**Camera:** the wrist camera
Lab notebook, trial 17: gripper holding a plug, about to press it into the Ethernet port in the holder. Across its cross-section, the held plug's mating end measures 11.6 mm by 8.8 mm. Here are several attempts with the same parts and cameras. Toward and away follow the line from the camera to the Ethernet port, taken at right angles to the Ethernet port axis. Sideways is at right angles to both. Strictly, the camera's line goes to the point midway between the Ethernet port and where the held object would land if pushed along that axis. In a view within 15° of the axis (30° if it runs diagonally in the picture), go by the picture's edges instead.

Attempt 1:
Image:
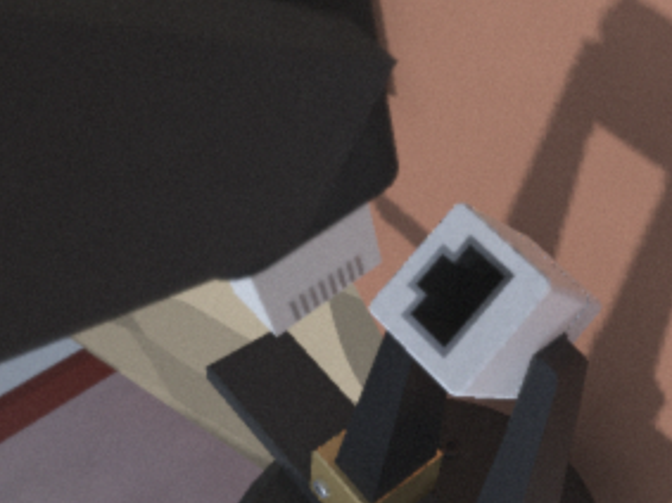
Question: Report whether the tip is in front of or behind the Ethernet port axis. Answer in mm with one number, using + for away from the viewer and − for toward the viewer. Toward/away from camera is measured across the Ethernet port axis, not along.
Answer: 0.3
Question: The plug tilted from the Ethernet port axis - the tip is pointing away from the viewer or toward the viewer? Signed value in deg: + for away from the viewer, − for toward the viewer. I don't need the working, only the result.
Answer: 13

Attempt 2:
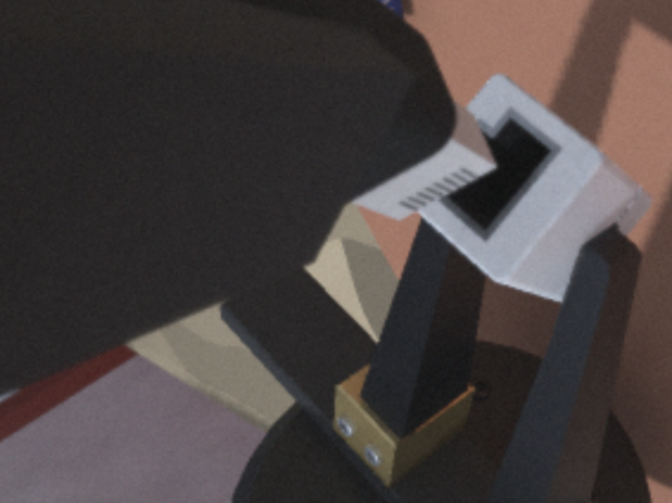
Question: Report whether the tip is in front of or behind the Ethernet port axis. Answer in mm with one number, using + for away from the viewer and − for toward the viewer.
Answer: 0.5
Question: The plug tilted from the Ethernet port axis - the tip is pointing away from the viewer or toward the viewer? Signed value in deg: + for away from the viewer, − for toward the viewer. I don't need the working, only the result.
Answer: 0

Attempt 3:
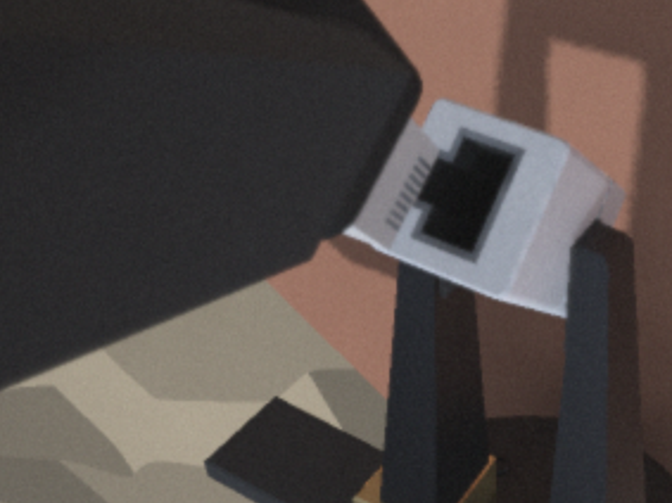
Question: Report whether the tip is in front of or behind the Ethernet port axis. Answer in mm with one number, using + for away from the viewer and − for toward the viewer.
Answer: 3.8
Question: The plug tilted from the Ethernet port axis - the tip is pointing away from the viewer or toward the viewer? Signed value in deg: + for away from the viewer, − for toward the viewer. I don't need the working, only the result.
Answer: 6
